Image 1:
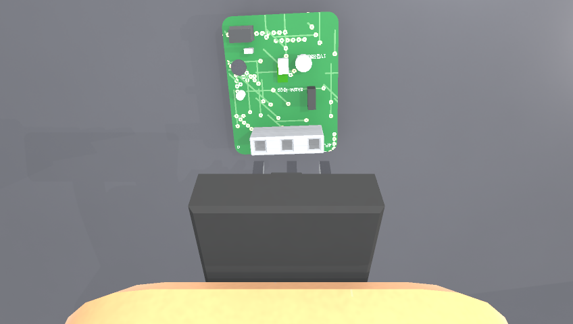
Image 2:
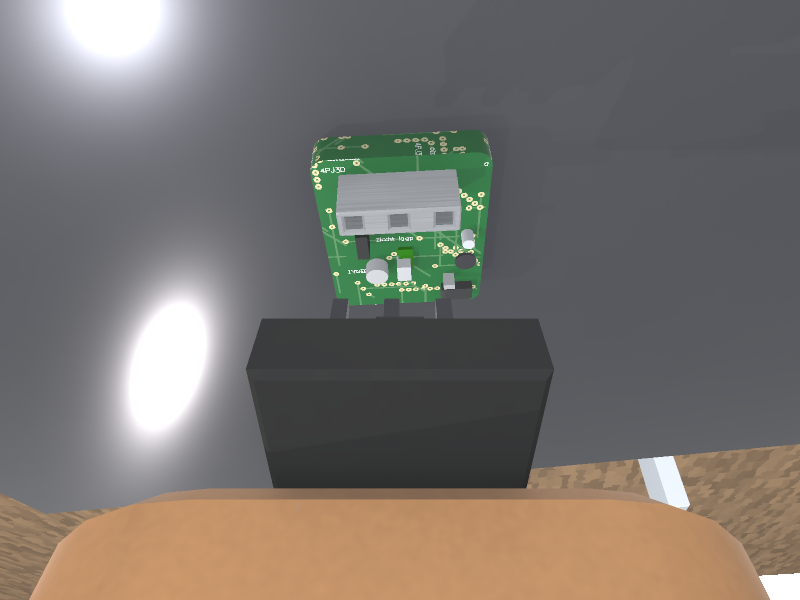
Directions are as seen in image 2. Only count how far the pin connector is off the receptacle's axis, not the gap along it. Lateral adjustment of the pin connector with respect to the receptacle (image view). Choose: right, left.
Right
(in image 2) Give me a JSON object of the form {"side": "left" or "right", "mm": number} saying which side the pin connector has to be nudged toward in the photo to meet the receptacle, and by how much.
{"side": "right", "mm": 2.3}
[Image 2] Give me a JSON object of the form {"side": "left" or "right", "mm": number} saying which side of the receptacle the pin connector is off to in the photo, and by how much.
{"side": "left", "mm": 2.3}
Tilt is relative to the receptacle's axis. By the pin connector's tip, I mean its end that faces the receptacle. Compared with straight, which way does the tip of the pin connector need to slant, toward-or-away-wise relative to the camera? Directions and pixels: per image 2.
Toward the camera
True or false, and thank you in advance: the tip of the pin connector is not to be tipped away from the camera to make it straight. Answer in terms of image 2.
True
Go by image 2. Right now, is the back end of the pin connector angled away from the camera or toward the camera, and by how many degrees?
Toward the camera, 14.3 degrees
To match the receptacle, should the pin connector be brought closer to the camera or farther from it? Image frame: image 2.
Closer
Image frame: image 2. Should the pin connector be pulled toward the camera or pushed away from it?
pulled
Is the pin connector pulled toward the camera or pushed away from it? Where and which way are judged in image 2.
pushed
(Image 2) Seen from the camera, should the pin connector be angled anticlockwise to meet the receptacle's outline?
Yes
